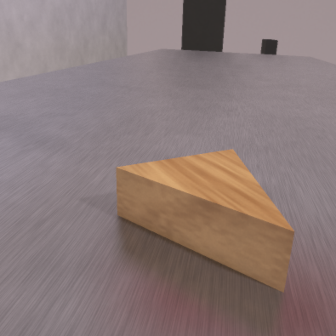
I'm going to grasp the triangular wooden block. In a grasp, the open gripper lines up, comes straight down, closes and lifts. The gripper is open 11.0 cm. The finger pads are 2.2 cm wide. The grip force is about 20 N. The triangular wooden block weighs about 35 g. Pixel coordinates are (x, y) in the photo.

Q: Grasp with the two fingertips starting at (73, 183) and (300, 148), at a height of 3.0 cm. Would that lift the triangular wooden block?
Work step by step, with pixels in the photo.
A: Way in: clear.
Between the pads: nothing. They close 0.6 cm short of it.
Answer: No.
